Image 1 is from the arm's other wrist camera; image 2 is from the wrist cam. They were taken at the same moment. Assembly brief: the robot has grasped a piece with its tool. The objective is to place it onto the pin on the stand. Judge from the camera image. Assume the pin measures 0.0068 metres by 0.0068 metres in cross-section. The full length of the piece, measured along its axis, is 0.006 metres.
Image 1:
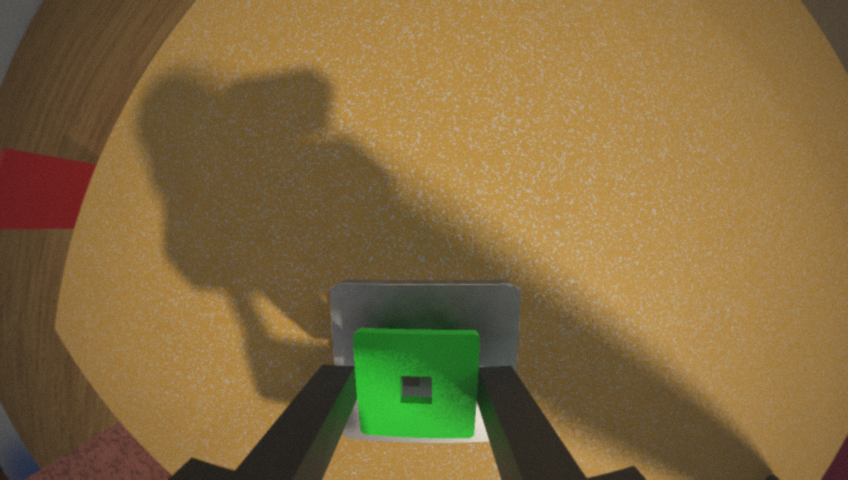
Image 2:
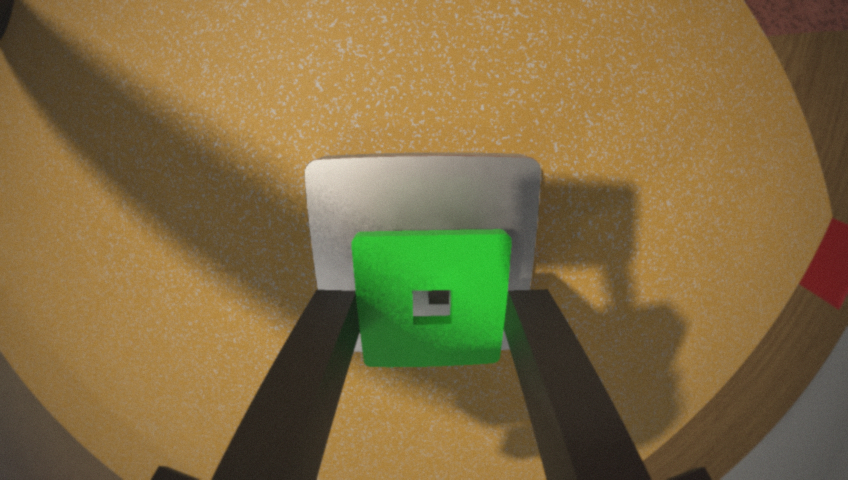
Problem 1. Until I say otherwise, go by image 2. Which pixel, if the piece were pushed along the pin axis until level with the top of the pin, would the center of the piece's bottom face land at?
(431, 294)

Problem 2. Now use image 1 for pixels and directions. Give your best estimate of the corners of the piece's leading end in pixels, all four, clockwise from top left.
(356, 327), (478, 329), (473, 430), (363, 426)

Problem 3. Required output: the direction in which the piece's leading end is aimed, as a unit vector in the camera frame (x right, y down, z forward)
[0.05, -0.05, 1.00]

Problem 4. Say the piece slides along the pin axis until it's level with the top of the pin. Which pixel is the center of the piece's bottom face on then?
(417, 380)

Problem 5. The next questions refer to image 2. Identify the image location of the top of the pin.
(438, 295)

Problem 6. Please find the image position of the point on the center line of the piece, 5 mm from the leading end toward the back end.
(432, 307)

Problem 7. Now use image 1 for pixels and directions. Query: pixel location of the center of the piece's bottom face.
(417, 383)

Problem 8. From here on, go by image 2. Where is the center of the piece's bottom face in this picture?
(431, 299)

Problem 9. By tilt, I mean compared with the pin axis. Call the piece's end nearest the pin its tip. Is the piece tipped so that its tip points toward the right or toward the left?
Its tip points toward the left.

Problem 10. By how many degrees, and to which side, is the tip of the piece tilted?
1.6° to the left

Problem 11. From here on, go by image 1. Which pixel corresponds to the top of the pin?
(411, 378)

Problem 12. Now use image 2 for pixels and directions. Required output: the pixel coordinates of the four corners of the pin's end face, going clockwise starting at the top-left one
(428, 286), (449, 286), (448, 304), (428, 304)

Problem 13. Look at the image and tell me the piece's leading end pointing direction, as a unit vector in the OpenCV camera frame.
[-0.03, -0.30, 0.95]

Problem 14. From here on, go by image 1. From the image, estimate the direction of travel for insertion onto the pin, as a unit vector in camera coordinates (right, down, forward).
[0.02, -0.02, 1.00]

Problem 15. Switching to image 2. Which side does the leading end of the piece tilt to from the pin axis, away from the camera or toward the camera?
Away

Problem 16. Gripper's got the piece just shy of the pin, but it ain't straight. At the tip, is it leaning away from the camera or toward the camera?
Away

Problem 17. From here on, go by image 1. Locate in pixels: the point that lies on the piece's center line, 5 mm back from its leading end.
(416, 389)

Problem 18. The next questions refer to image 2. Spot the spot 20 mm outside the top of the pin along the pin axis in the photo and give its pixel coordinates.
(441, 329)

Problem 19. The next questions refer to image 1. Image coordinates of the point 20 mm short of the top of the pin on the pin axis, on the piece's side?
(407, 402)

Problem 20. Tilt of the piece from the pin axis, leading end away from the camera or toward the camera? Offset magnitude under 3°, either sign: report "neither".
neither

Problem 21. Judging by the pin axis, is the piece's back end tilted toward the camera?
No
